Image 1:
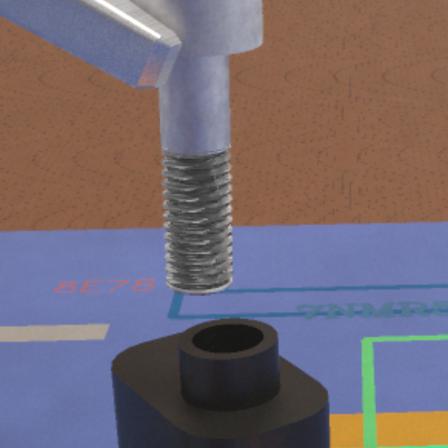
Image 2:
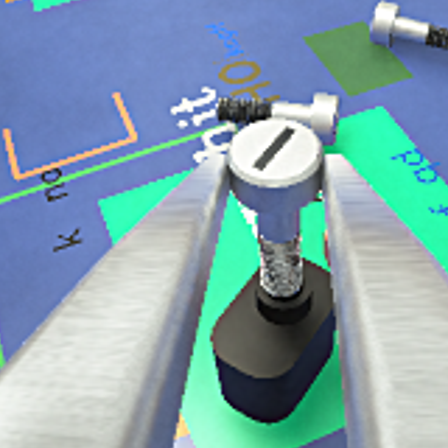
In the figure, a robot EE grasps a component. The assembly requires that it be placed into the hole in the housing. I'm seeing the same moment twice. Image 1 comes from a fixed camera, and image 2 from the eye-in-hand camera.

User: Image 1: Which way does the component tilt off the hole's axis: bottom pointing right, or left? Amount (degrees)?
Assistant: left, 2°

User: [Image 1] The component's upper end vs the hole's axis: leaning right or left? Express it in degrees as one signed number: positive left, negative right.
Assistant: -2
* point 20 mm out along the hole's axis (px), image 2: (282,245)

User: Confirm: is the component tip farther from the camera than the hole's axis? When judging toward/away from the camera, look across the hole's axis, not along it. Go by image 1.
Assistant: yes

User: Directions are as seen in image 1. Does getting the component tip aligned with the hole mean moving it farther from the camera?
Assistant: no
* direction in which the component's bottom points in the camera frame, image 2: [0.02, 0.71, 0.71]
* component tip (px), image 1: (199,283)
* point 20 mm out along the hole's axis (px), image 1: (221,232)
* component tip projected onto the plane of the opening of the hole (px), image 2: (282,298)
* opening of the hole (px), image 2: (283,284)
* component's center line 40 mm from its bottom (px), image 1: (193,60)
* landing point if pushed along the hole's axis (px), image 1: (203,333)
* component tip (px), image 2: (282,281)
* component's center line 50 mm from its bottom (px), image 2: (275,159)
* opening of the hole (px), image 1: (228,338)
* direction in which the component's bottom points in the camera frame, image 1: [-0.03, 0.94, 0.35]
